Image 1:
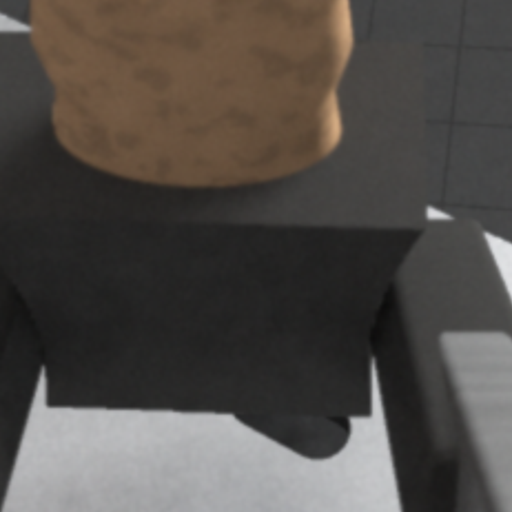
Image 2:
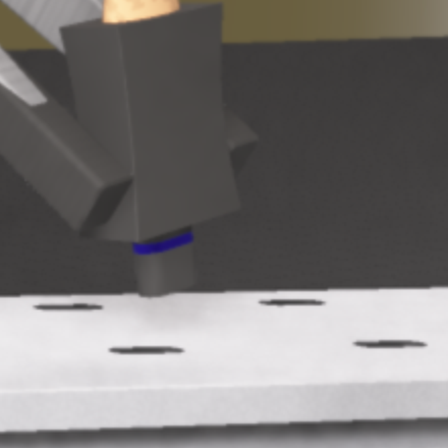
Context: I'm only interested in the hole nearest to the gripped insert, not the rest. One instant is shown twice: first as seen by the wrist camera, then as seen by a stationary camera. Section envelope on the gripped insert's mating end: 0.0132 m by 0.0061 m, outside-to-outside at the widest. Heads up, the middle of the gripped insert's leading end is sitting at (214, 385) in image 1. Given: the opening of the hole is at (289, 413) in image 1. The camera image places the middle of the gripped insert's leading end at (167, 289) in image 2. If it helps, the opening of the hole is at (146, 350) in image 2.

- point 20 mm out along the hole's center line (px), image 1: (269, 332)
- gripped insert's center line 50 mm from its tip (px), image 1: (196, 120)
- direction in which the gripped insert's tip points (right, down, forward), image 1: [0.00, 0.40, 0.92]
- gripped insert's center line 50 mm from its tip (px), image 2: (141, 10)
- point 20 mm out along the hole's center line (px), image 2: (150, 238)
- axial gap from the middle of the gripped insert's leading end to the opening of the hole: 10 mm
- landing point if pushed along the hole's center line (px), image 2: (165, 345)
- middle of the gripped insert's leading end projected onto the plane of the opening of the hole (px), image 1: (228, 422)
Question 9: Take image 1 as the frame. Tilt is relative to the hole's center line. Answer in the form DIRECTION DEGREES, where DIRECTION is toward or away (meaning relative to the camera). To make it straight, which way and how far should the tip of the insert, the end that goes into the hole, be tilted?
toward 6
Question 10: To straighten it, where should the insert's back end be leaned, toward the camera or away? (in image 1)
It should be leaned away from the camera.
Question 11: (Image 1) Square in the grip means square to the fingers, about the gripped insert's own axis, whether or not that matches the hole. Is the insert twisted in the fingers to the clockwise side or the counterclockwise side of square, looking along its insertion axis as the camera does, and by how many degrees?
the clockwise side, 2 degrees
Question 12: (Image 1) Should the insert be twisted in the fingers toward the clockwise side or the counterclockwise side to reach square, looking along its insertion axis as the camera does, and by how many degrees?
the counterclockwise side, 2 degrees
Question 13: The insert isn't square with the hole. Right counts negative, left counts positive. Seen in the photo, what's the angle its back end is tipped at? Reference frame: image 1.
-6°
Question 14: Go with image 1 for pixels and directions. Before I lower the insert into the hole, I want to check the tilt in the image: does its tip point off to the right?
No
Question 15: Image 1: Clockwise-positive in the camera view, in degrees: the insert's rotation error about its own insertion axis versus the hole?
-30°
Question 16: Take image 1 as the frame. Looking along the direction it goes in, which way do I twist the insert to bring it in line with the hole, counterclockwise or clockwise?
Twist it 30° clockwise.
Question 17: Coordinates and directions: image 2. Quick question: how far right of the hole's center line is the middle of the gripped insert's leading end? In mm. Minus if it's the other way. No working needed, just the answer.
3
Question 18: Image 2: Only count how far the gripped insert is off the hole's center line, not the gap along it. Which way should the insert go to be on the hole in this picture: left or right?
left
